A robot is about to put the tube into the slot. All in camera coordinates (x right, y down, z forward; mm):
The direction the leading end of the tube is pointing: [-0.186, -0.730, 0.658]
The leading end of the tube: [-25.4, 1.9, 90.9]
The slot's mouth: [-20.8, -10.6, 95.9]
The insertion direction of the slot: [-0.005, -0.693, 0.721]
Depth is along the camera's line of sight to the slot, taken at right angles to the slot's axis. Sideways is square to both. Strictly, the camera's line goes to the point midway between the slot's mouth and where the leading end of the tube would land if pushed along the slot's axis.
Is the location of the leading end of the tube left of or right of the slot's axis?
left

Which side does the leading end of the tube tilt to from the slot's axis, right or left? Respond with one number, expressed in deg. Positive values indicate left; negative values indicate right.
11

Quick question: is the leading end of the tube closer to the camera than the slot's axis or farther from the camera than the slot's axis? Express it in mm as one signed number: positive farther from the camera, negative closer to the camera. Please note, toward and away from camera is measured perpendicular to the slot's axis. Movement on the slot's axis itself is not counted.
6.8

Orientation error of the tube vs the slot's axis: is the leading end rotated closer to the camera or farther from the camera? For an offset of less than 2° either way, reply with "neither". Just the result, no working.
neither
